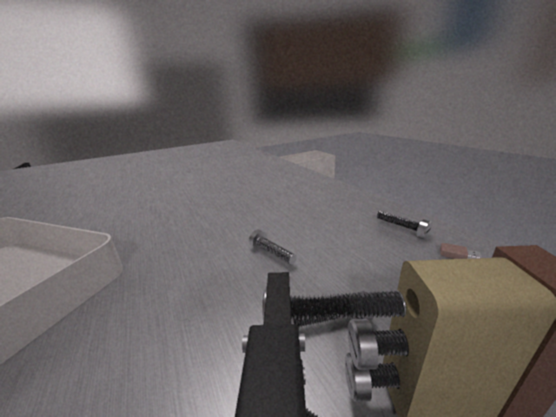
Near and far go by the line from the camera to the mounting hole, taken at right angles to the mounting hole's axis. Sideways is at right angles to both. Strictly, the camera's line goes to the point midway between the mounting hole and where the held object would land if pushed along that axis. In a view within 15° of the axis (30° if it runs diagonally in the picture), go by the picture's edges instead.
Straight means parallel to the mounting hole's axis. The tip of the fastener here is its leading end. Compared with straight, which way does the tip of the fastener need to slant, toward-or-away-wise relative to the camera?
Away from the camera
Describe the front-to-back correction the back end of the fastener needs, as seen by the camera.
Leaning toward the camera
